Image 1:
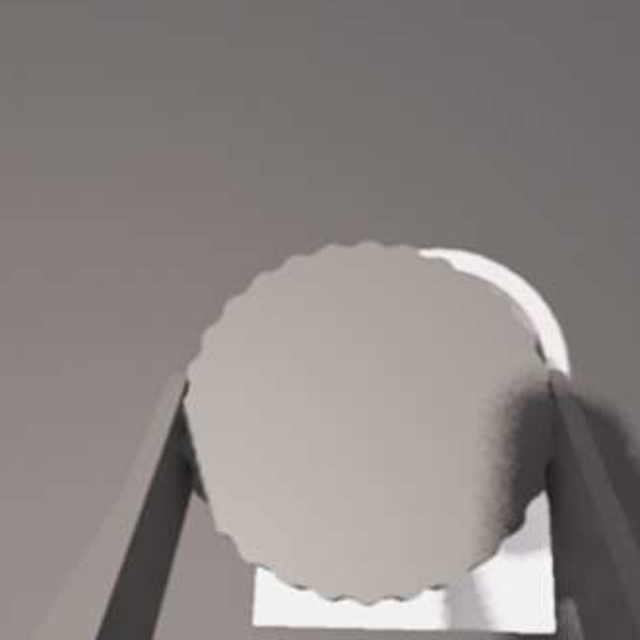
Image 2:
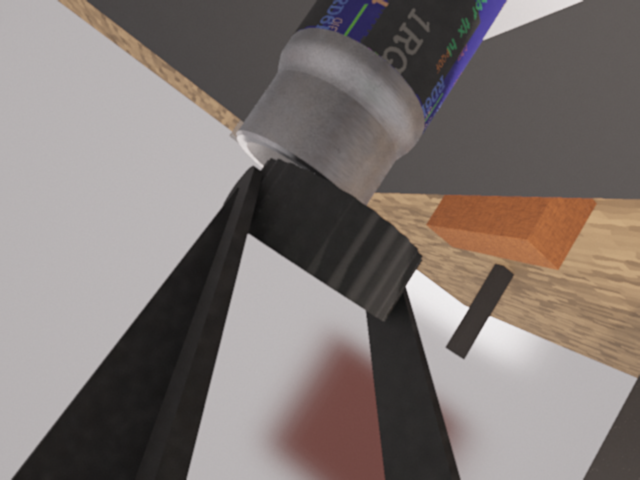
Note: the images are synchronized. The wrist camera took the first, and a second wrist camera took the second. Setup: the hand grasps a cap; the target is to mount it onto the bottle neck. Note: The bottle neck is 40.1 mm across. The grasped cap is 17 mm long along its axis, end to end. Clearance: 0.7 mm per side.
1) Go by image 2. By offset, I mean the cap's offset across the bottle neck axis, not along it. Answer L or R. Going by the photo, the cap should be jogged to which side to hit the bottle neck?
L
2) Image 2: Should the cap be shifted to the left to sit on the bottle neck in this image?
Yes
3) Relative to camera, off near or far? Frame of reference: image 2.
Near
